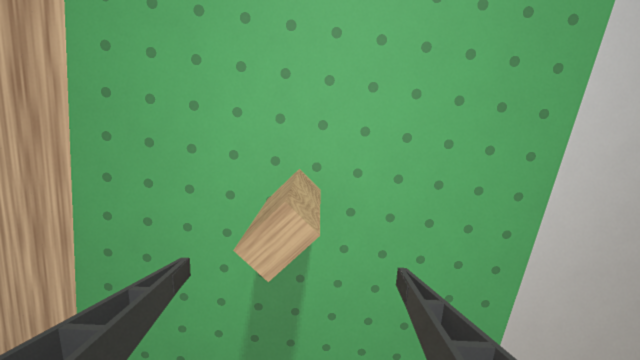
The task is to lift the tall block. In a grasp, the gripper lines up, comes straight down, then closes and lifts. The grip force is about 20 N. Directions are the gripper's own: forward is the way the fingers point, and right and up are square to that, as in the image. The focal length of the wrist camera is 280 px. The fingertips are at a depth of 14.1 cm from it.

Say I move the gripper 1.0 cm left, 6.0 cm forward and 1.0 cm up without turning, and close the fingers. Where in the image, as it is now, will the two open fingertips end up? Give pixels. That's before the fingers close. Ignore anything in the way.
(213, 209) and (360, 215)

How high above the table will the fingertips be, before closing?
4.9 cm

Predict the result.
It's held firmly, and lifts cleanly.

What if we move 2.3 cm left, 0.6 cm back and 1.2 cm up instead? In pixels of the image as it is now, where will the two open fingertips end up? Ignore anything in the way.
(133, 247) and (353, 257)

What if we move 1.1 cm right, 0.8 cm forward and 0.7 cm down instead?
(219, 271) and (412, 280)

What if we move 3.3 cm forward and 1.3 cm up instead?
(213, 219) and (384, 227)
